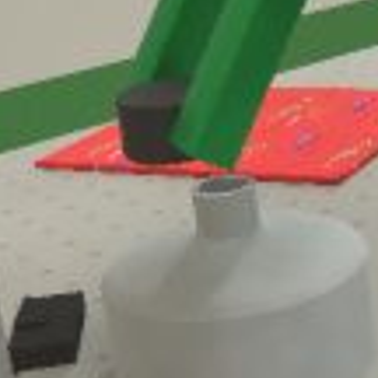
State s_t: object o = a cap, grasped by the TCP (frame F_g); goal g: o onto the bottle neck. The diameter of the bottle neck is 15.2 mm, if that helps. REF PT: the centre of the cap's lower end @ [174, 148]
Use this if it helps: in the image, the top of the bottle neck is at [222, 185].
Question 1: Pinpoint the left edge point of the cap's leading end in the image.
[123, 154]
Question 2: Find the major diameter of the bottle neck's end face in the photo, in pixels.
64 px
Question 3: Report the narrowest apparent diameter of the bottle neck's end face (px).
20 px
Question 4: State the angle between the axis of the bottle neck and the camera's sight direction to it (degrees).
72.2°
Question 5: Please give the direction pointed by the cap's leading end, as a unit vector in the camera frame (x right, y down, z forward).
[0.09, 0.94, 0.32]
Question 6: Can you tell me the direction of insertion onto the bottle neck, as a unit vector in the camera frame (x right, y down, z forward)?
[0.12, 0.95, 0.27]
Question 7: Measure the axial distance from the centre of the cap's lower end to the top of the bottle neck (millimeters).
18.7 mm
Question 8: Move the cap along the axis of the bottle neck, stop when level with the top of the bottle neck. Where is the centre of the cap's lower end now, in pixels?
[187, 233]
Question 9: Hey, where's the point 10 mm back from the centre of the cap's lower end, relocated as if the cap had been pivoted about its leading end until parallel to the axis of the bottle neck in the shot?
[166, 101]
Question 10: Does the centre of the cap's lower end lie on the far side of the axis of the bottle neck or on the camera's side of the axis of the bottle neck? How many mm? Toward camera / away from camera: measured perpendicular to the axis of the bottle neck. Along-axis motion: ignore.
Hard to tell from this view: probably between 37.0 mm to the camera's side and 25.0 mm to the camera's side. A closer look or another angle would help.
